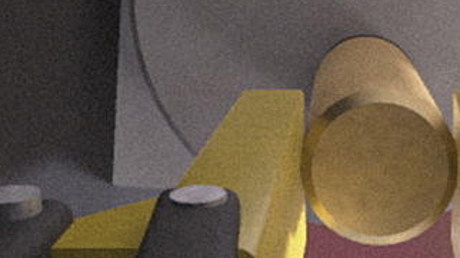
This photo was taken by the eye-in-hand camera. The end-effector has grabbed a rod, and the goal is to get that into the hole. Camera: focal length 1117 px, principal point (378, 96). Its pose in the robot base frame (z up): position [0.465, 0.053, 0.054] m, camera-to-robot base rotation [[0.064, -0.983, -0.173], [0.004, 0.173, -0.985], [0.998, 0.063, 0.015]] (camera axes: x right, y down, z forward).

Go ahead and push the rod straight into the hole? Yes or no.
No. Tilt the rod's rear end 4° toward the top of the picture, pivoting on its leading end. Then push it straight in.
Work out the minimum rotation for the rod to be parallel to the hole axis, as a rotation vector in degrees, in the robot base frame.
[-2, 0, -4]
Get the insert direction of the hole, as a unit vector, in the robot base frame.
[-0.10, -0.99, 0.00]
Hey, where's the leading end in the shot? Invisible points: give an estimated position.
(365, 87)
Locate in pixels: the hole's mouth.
(365, 86)
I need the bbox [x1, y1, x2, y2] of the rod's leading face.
[322, 44, 409, 129]
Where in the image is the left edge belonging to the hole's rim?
(314, 86)
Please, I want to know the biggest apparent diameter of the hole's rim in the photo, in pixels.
104
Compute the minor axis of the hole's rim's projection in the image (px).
102
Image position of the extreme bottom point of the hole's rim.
(365, 137)
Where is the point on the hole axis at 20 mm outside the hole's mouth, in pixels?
(365, 93)
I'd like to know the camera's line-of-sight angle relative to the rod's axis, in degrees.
8
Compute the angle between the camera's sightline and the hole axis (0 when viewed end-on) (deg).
4
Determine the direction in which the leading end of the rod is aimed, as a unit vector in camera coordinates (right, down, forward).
[-0.03, -0.14, 0.99]
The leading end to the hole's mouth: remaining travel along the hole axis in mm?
Can't tell exactly from nearly end-on: about 0 to 9 mm. A side view would settle it.
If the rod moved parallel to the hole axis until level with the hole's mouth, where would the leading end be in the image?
(365, 86)
